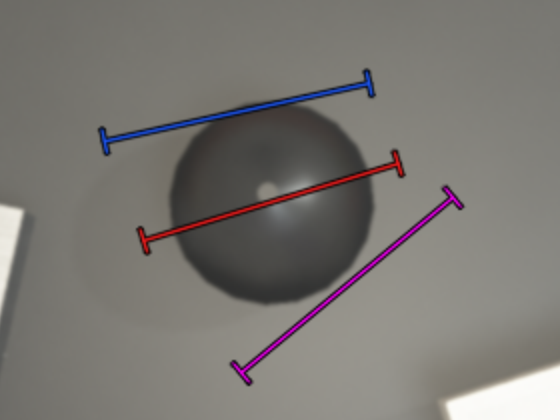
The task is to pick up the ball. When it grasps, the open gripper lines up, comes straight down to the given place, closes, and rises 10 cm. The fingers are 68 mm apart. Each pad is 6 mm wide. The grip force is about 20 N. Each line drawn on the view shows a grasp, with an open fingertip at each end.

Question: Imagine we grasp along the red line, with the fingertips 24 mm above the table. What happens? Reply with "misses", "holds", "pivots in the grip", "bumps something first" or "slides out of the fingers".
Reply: holds
